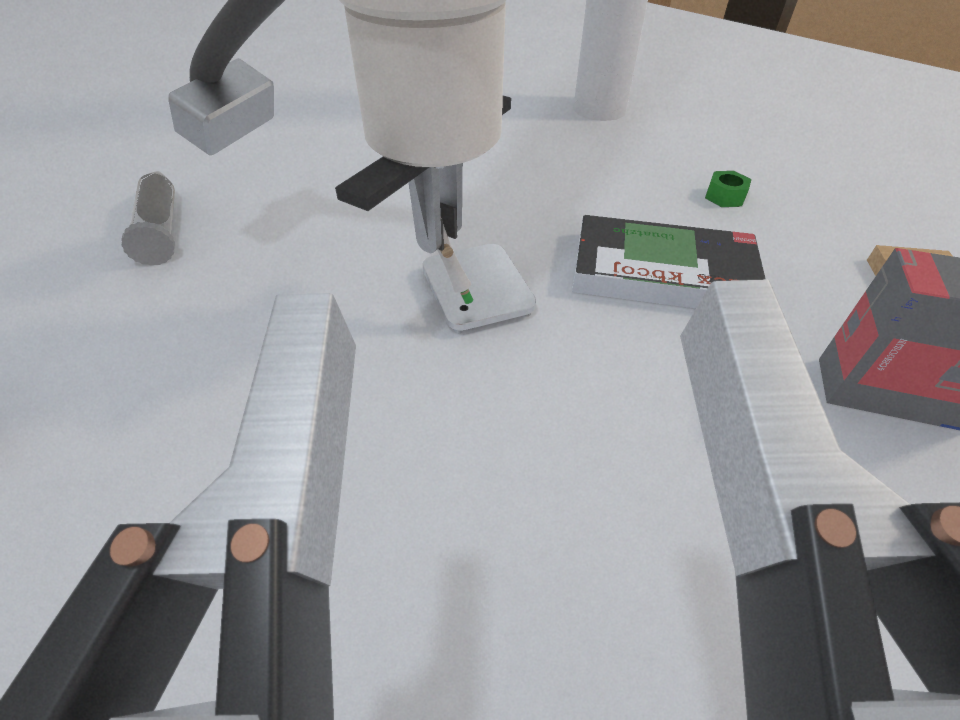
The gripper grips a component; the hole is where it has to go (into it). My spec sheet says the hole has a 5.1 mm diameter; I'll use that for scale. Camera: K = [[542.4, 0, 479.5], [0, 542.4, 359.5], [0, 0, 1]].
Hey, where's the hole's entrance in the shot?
(464, 308)
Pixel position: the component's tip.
(469, 301)
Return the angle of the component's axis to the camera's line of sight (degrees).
62°
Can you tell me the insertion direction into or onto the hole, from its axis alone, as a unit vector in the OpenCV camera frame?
[0.00, 0.67, 0.74]
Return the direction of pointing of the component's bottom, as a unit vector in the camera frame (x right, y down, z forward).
[0.37, 0.74, 0.56]
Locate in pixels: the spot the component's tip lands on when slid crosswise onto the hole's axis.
(463, 297)
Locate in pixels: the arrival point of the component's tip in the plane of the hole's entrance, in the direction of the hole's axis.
(469, 311)
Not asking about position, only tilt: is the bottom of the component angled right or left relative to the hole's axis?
Right
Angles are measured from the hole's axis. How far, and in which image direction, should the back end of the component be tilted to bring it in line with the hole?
21° to the right
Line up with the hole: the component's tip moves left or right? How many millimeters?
Left, 3 mm
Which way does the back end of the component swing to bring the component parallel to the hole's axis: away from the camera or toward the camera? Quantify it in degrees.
Toward, 11°
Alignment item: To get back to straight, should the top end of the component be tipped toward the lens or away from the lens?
The top end should be tipped 11° toward the lens.
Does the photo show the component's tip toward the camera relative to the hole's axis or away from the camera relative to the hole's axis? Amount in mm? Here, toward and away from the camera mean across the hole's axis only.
Toward, 3 mm
